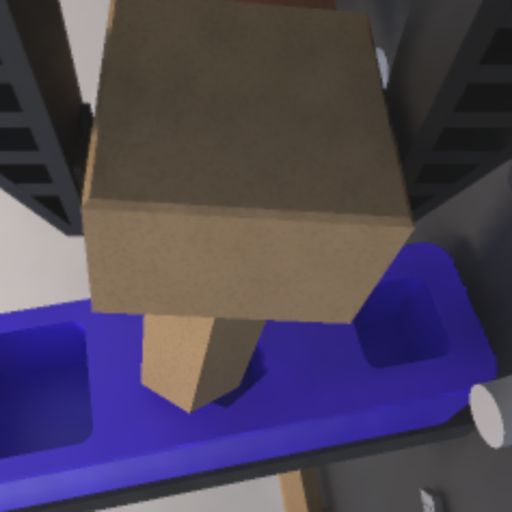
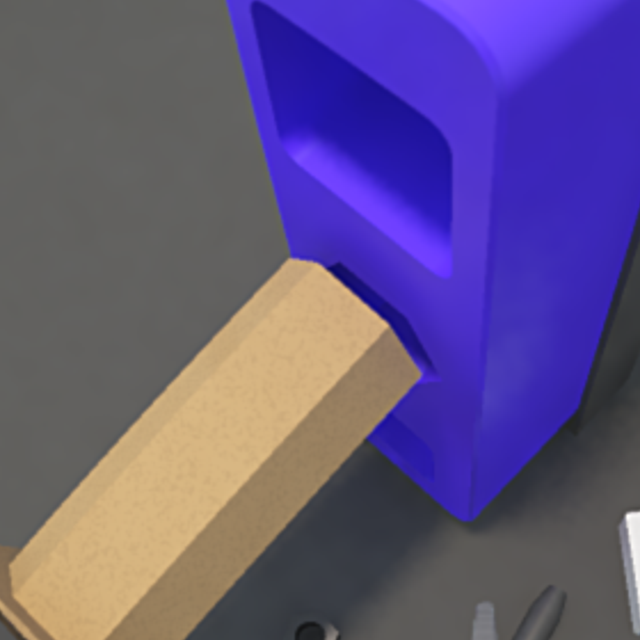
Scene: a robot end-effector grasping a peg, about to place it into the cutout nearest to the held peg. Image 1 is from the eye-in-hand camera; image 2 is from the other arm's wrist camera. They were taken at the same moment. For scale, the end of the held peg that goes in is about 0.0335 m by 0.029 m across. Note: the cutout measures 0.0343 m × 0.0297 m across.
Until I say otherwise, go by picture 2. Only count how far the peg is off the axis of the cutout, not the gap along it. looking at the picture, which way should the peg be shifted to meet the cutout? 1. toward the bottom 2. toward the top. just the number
1
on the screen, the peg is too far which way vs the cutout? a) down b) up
b
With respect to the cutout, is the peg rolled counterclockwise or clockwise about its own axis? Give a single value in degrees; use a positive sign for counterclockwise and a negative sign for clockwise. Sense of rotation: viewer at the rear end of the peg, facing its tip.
-11
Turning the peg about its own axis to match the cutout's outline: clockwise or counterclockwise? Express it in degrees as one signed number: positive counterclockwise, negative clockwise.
11
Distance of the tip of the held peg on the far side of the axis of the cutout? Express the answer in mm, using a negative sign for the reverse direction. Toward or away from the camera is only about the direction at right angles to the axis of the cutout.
-7.2
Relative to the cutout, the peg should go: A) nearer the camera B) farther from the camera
B
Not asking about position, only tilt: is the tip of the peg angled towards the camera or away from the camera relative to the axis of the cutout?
towards
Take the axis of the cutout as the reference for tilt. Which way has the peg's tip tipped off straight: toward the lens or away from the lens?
Toward the lens, by 6°.
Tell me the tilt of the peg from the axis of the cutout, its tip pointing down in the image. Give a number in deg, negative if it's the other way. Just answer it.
-4
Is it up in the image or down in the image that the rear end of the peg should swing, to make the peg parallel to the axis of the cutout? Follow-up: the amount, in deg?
up, 4°
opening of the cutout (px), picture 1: (216, 353)
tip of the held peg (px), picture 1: (190, 358)
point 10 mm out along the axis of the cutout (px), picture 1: (216, 342)
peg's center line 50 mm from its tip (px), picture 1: (207, 279)
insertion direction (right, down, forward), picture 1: [0.00, 0.53, 0.85]
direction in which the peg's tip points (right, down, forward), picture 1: [-0.11, 0.57, 0.82]
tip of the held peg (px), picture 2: (355, 315)
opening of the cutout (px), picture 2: (377, 325)
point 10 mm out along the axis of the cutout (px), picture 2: (340, 360)
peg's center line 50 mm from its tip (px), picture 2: (170, 516)
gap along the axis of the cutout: 3.9 mm
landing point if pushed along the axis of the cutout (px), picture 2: (369, 301)
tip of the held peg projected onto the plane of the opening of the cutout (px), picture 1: (191, 362)
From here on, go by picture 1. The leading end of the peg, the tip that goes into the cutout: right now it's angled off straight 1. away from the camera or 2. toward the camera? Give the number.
2
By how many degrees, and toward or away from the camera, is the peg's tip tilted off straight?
2 degrees, toward the camera.
